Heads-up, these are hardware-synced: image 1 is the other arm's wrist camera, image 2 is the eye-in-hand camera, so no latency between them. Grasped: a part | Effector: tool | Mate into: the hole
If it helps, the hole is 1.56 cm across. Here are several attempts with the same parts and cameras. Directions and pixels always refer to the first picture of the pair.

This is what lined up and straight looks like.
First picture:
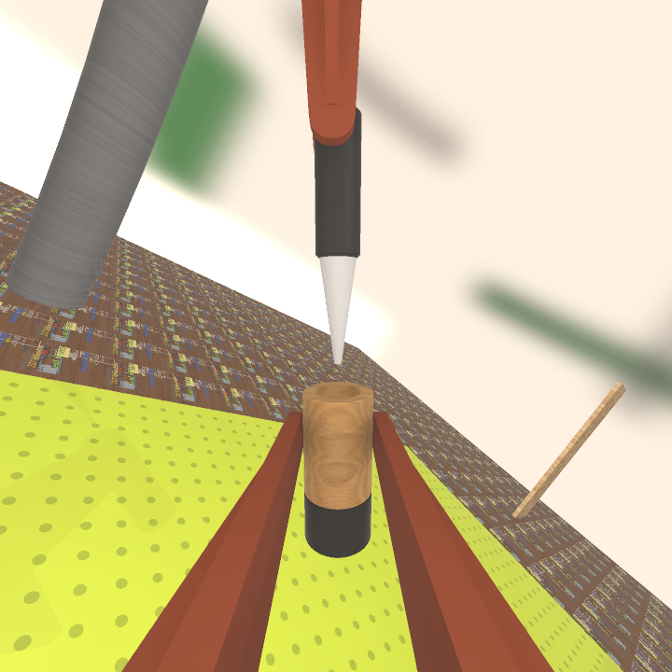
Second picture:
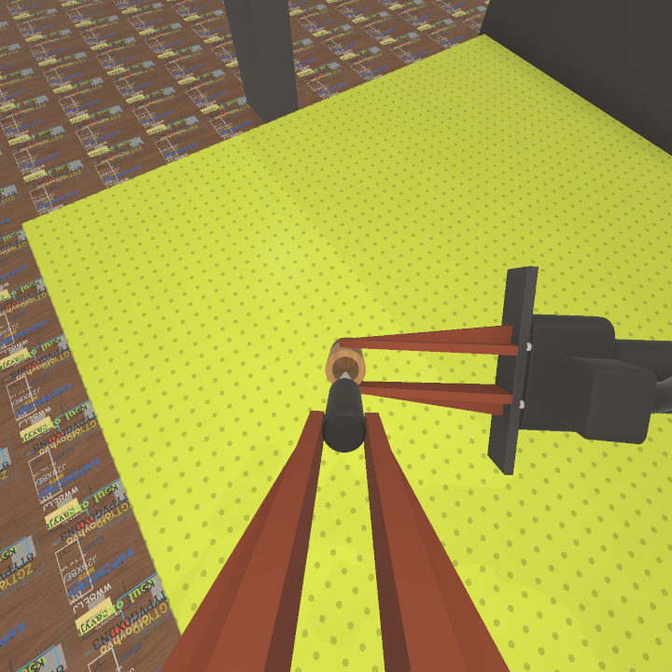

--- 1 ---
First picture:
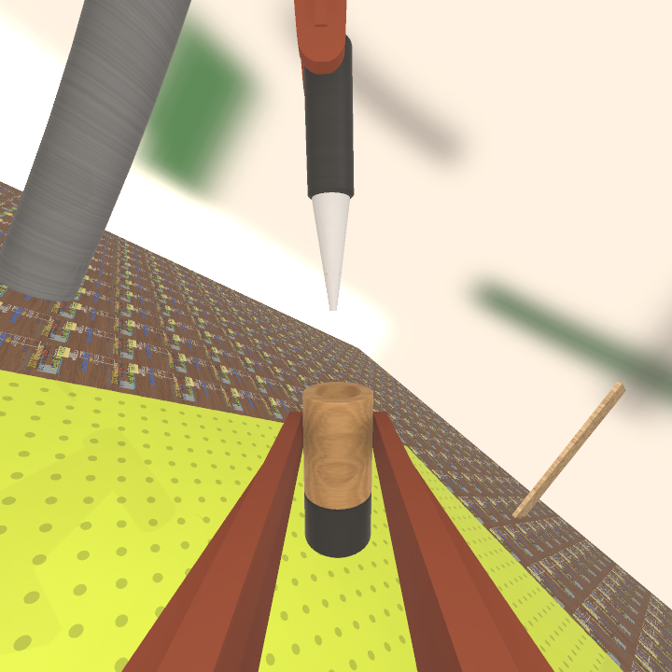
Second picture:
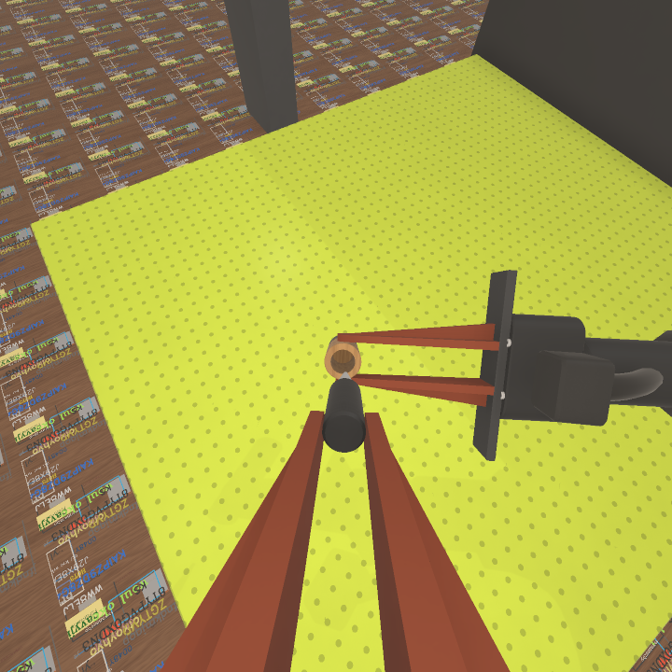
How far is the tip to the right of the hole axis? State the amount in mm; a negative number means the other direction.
-1.4
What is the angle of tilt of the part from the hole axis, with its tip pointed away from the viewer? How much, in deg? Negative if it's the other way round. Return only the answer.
-1
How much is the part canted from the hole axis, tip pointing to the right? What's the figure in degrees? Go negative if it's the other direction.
1
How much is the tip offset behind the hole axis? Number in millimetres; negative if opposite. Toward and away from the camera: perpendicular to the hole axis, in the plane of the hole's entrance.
-1.5
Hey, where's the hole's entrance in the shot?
[337, 391]

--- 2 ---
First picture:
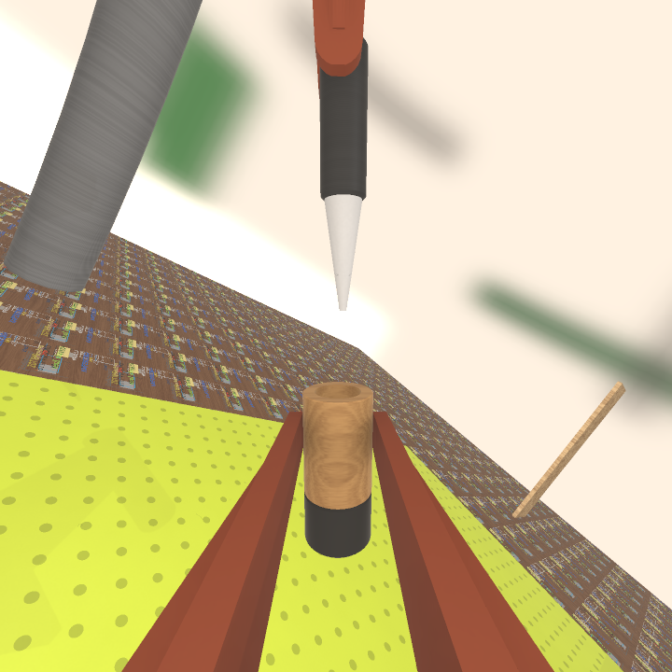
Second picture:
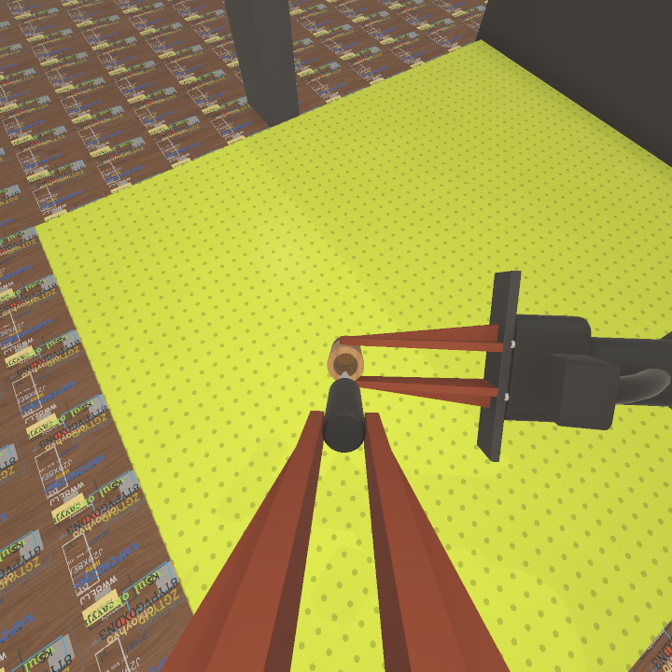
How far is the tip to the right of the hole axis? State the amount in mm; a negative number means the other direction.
1.6
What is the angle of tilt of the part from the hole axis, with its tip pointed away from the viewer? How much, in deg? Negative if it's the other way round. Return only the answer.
0
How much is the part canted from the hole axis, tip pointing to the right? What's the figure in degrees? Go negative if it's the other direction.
0
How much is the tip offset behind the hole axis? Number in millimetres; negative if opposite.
0.2
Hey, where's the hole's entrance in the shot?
[337, 391]

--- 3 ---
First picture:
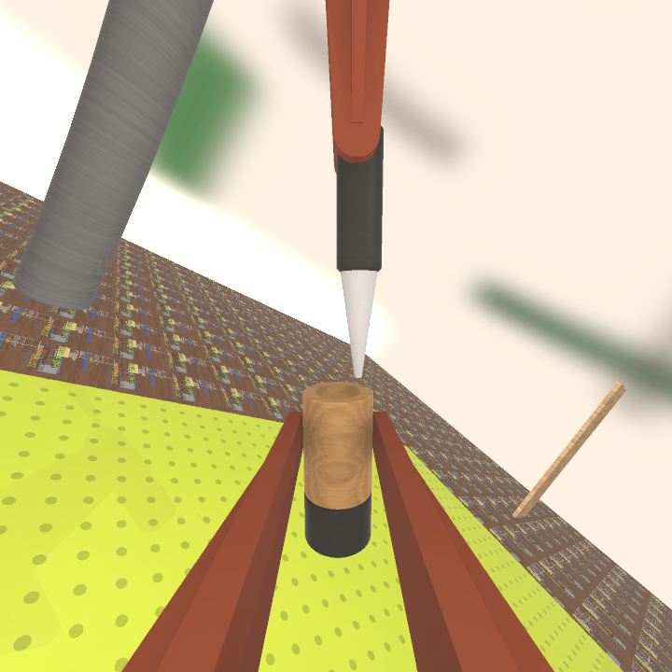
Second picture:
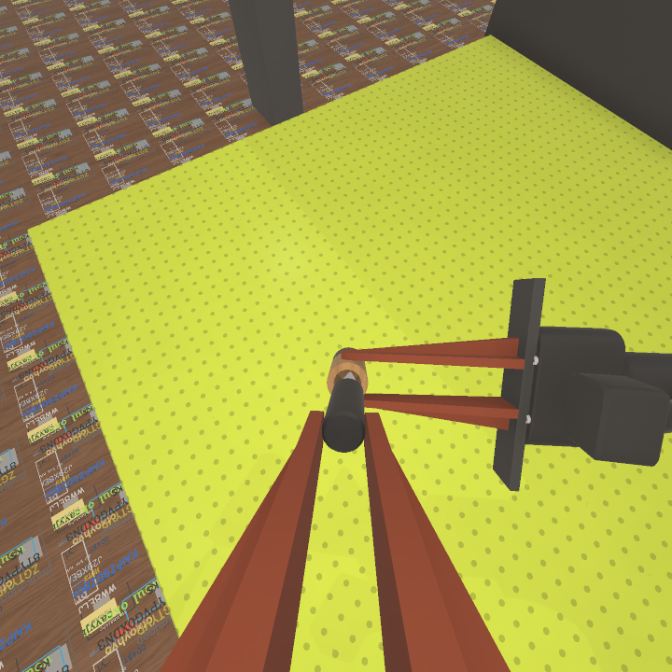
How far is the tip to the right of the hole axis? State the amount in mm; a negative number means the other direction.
6.7
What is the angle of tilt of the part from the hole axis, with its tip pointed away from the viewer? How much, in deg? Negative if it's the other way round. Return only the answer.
-1
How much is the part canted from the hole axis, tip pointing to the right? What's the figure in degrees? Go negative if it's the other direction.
0
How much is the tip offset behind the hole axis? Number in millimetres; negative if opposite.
-1.1
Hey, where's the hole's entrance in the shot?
[337, 391]
